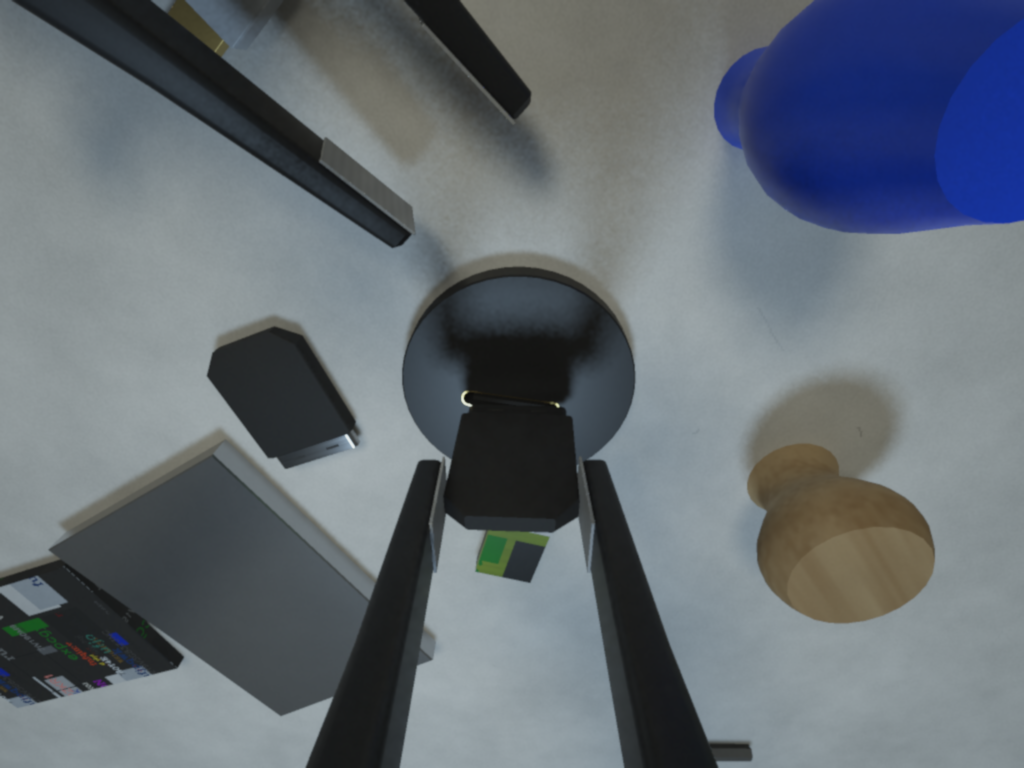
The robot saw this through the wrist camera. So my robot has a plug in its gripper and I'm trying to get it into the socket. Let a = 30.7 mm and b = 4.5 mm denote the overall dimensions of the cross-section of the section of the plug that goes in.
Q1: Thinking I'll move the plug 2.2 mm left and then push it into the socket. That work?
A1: Not yet. Tilt the plug's rear end 2° towards the camera, pivoting on its tip. Turn it 9° clockwise, as seen from its rear end. Then make that move, and guide it straight in.
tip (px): (517, 410)
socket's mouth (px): (511, 404)
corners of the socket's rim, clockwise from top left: (464, 390), (559, 404), (556, 416), (463, 403)
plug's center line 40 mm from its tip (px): (511, 500)
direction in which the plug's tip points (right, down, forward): [0.05, -0.52, 0.85]
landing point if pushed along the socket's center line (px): (517, 404)
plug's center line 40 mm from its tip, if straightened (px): (515, 496)
